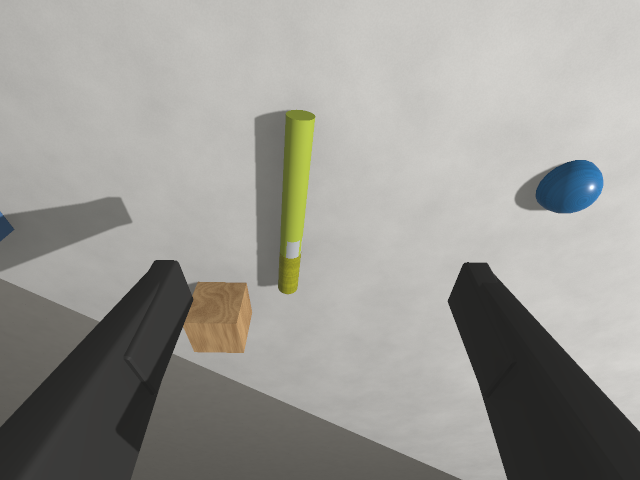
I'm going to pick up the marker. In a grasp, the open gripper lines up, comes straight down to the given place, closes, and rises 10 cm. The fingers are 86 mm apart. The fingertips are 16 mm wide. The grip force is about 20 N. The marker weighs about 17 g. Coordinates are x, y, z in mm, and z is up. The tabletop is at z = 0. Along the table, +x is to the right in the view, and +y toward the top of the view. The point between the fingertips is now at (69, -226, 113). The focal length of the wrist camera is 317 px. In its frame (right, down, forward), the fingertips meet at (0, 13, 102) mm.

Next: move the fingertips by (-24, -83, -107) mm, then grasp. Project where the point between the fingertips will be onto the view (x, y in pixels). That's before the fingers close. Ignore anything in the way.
(288, 249)

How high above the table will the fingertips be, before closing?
6 mm

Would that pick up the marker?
Yes
